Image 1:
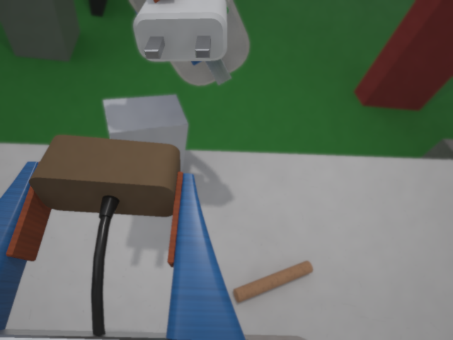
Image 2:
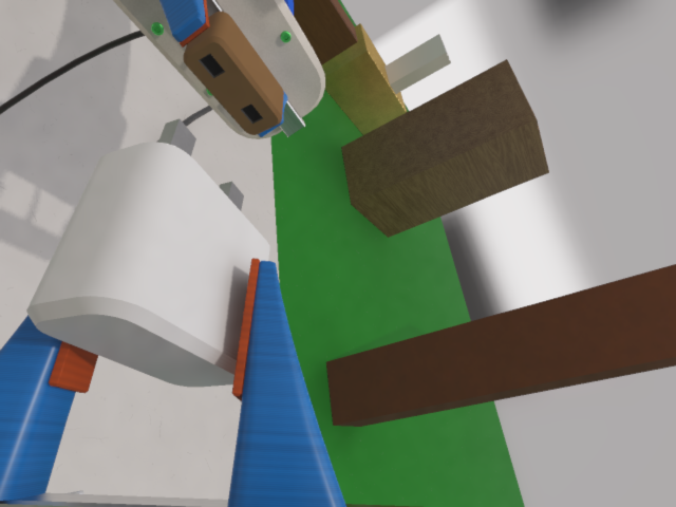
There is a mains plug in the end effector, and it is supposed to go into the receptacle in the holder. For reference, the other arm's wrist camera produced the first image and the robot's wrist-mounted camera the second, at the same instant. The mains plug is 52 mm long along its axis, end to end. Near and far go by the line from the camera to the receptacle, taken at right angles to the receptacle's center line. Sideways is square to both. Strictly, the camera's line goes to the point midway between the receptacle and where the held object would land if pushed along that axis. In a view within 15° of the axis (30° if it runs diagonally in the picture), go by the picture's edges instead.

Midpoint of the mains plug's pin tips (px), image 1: (177, 54)
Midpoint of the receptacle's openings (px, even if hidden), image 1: (125, 155)
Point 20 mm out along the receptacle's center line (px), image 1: (137, 117)
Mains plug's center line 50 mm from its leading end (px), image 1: (187, 15)
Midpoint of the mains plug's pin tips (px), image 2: (209, 161)
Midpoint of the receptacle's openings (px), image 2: (233, 91)
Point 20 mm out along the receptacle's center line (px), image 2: (226, 127)
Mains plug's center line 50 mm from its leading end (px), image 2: (157, 348)
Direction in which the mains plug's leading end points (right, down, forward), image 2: [0.03, -0.84, 0.54]
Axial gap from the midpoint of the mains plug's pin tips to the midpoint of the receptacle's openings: 52.2 mm
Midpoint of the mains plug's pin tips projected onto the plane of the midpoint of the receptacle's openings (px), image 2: (233, 51)
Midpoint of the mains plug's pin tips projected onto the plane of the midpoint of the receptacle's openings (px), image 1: (158, 138)
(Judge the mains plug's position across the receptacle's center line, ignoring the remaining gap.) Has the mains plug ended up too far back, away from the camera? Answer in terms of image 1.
No
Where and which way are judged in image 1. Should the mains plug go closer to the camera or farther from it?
Farther
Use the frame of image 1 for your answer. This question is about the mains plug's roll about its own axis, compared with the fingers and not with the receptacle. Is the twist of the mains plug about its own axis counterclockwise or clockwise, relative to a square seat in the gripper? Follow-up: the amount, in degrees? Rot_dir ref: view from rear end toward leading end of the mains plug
Counterclockwise, 26.0 degrees
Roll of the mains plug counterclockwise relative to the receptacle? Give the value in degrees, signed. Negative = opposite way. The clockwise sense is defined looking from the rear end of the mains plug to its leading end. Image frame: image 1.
-7.6
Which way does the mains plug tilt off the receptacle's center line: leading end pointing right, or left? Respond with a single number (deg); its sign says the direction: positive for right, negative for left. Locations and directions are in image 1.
-1.0
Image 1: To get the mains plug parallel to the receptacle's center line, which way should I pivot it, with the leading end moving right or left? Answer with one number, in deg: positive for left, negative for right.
-1.0
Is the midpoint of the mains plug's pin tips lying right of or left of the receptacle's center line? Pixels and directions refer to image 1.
Right
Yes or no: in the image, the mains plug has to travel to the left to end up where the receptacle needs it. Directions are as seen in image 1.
Yes
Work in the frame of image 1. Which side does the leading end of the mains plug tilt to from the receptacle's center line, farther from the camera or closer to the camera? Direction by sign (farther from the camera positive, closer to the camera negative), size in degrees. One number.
-3.6
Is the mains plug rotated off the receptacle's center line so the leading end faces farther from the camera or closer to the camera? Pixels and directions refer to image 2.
Closer
